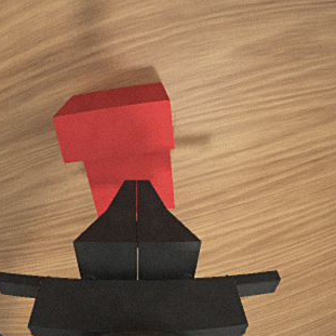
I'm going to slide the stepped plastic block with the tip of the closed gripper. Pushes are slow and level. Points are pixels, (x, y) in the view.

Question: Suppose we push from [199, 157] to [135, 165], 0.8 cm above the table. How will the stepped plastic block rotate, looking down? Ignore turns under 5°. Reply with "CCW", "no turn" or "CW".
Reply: CW
